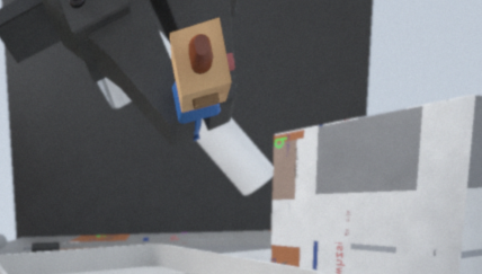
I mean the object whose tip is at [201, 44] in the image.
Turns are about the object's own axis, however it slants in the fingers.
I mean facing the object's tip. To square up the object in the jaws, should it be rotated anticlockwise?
Yes
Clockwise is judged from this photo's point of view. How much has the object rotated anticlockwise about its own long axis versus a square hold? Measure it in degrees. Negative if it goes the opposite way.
-10
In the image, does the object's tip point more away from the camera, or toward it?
Toward
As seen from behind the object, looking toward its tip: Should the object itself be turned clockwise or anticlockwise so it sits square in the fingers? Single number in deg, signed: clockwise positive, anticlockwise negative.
10
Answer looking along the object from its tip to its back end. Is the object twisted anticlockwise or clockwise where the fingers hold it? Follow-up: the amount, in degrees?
Clockwise, 10°
